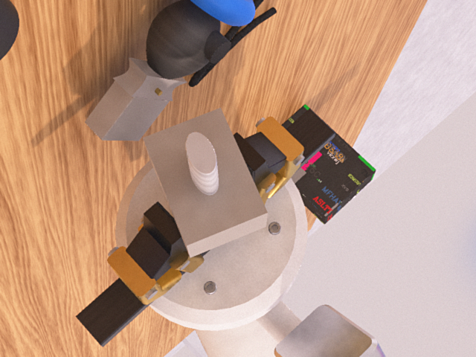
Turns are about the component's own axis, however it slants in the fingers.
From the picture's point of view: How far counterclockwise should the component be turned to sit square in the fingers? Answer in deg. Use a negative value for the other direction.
20
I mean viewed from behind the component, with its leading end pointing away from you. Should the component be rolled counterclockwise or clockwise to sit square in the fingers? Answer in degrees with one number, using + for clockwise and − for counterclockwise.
20
